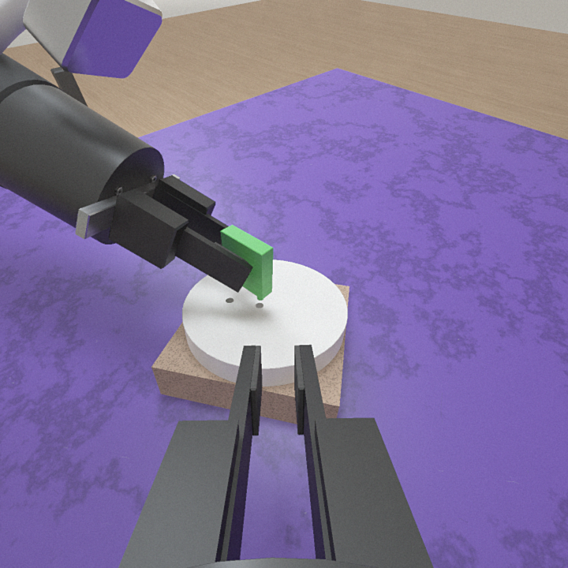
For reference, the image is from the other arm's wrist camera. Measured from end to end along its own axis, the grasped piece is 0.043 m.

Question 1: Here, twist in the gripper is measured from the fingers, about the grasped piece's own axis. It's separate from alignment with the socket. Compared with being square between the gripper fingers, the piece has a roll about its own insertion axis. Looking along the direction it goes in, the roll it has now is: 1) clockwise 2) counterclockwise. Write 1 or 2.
1
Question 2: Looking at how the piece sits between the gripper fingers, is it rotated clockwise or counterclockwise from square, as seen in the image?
Clockwise
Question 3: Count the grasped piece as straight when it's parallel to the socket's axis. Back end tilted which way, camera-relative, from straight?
Toward the camera.
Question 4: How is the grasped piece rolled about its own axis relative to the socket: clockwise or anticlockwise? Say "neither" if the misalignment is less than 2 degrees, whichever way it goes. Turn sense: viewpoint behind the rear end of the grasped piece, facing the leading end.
Clockwise
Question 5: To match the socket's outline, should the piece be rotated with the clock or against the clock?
against
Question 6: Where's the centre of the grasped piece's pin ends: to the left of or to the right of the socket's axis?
Right
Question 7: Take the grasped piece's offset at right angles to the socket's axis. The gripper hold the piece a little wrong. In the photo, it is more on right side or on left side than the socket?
Right side
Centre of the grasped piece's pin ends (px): [248, 290]
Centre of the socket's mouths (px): [244, 302]
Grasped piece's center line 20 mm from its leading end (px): [247, 268]
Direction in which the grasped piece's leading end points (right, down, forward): [-0.04, 0.71, 0.70]
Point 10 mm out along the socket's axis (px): [243, 291]
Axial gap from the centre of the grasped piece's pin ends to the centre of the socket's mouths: 11.5 mm
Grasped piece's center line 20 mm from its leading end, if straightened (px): [247, 266]
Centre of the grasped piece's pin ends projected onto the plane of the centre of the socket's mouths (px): [249, 303]
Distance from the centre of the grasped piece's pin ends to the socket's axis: 3.6 mm
